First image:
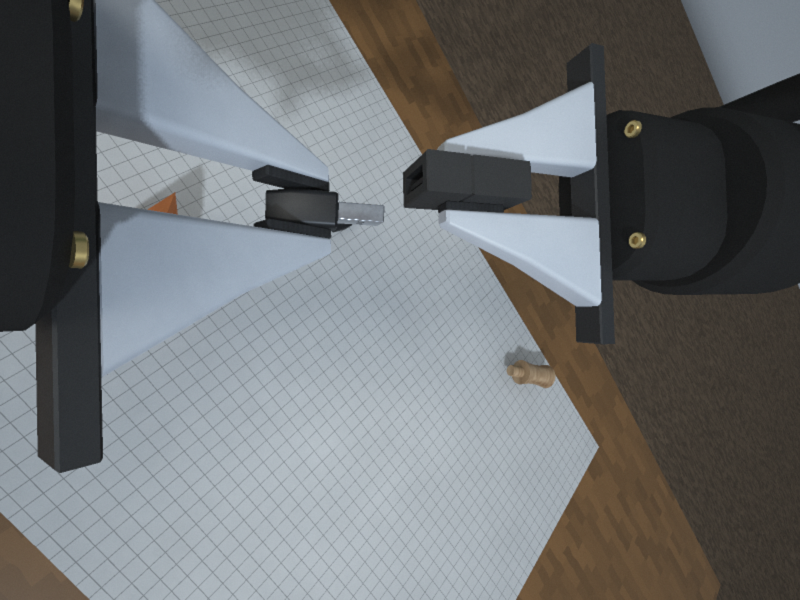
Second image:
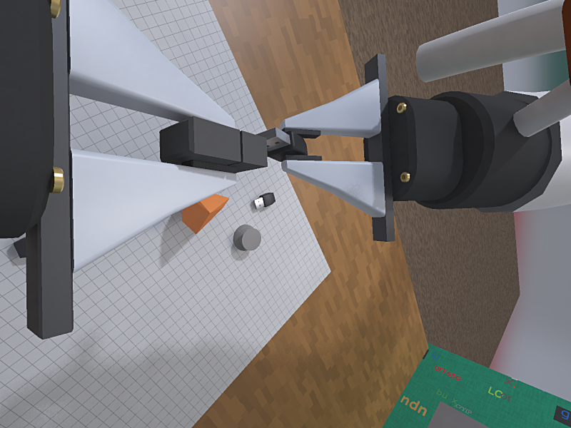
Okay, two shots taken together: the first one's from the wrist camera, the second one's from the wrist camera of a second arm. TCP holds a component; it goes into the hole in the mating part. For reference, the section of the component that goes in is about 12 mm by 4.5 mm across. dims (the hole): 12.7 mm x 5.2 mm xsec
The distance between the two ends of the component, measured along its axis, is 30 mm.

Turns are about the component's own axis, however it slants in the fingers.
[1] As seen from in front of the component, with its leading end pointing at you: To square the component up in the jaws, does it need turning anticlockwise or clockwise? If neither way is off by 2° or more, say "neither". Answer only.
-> Clockwise
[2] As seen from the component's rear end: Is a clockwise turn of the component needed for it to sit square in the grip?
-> No
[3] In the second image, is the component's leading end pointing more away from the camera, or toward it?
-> Toward
